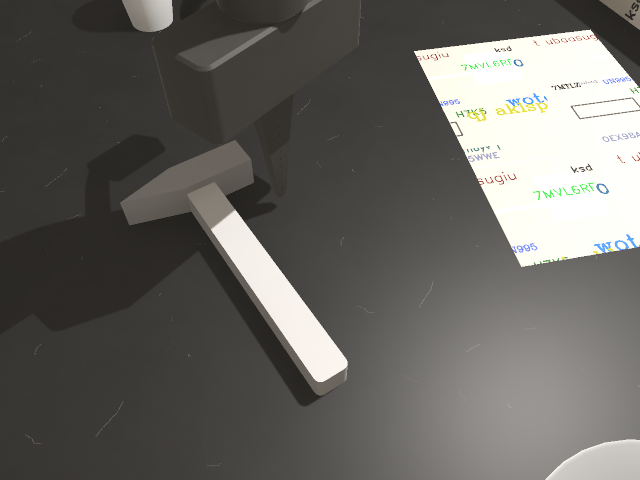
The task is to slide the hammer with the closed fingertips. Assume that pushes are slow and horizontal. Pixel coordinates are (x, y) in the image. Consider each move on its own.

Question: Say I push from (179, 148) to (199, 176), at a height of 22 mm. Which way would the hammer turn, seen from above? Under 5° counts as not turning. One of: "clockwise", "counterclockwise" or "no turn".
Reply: no turn

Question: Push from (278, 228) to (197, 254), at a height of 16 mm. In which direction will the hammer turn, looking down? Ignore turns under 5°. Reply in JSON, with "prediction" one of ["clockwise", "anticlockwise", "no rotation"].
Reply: {"prediction": "clockwise"}

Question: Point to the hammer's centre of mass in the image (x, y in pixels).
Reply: (204, 190)
